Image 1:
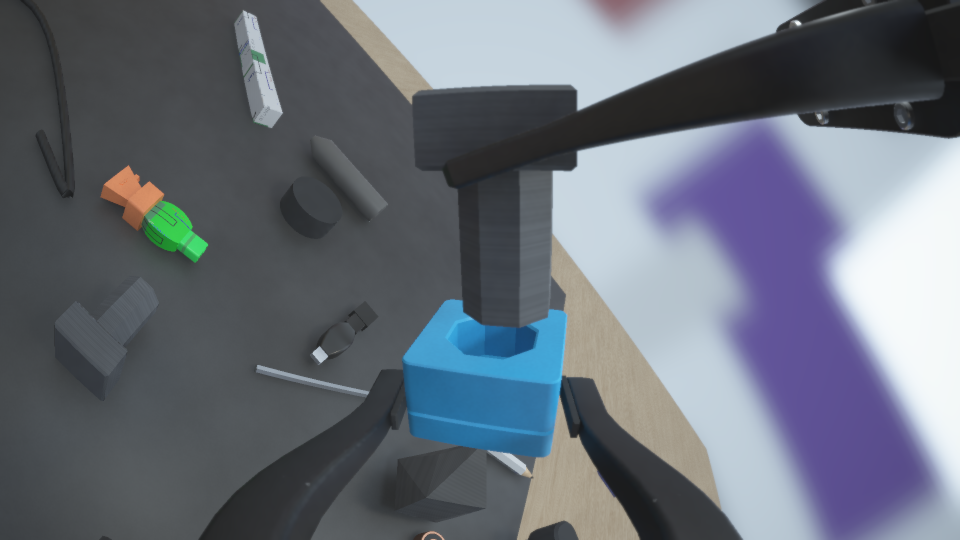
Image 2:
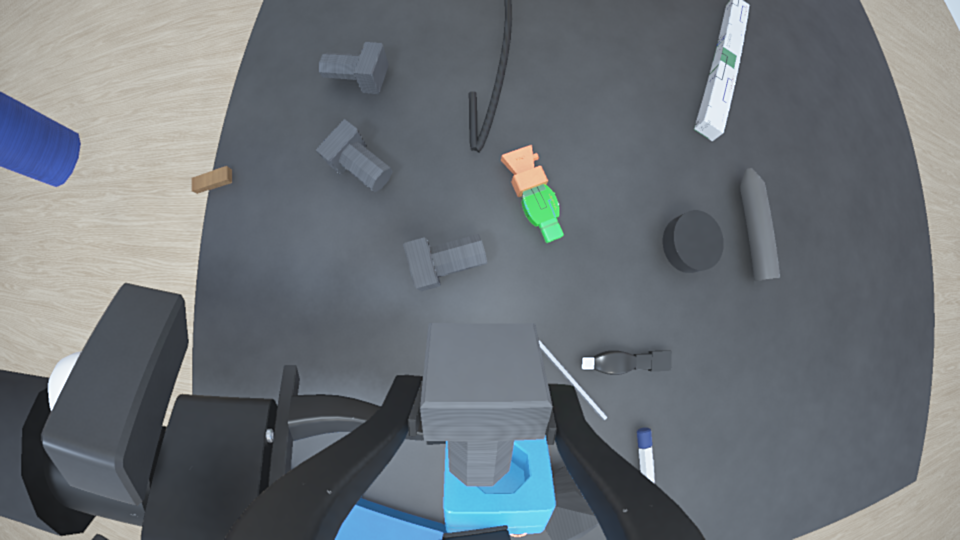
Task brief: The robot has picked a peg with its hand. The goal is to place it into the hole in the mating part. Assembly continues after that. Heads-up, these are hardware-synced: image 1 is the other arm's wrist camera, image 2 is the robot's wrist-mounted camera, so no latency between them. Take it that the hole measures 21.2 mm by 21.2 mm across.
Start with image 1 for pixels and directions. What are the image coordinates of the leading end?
(507, 307)
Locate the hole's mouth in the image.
(493, 333)
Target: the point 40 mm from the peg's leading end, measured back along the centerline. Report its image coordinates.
(505, 123)
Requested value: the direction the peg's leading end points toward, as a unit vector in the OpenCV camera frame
[0.03, 0.95, 0.32]
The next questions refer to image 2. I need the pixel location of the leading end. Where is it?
(478, 461)
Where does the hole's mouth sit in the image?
(498, 465)
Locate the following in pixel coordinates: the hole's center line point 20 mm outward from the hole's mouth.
(502, 434)
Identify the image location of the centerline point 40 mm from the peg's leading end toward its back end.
(483, 377)
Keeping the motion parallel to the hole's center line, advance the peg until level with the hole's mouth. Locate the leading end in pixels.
(477, 476)
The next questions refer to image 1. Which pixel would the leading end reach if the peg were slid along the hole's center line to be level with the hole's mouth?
(505, 350)
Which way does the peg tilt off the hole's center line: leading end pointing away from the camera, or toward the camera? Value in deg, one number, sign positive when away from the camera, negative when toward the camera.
-0.4
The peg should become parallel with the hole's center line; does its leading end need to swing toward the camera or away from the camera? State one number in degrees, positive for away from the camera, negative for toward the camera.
+0.4
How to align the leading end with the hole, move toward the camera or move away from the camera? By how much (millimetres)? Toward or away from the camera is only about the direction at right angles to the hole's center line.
Away, 7.6 mm
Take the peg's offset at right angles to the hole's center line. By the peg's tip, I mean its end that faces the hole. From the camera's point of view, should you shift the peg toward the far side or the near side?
The far side
